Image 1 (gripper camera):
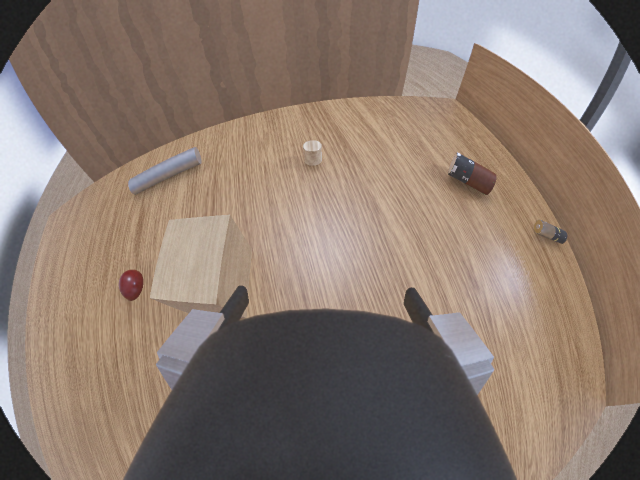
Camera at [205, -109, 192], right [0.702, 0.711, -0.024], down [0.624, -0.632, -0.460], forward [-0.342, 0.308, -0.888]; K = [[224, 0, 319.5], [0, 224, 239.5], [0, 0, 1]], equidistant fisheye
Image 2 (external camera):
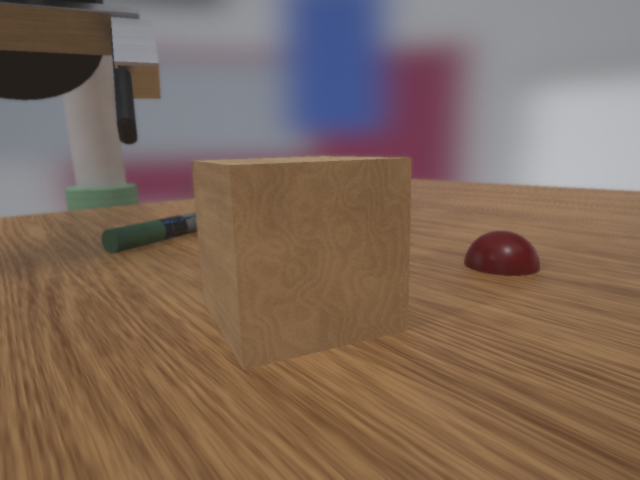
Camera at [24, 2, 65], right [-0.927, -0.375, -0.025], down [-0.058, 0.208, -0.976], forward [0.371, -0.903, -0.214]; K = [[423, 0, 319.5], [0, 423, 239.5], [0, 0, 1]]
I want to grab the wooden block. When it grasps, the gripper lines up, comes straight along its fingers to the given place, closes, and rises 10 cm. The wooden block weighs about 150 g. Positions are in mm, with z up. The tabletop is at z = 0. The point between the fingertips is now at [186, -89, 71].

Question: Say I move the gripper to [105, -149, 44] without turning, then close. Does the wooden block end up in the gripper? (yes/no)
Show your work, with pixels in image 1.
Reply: Open fingertips: [156, 276] and [247, 284]
Their height above the table: 44 mm
Way in: clear.
The fingers overlap it by 28 mm from their tips.
Width at the pads: 60 mm
Once gripped, the pads press on it head-on.
Weight: about 150 g
Center of mass: [205, 270]
The pads can hold that.
Answer: yes

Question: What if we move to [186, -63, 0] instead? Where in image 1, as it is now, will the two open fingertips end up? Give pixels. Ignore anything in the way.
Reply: [296, 293] and [395, 293]

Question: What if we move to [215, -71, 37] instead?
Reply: [311, 317] and [431, 313]
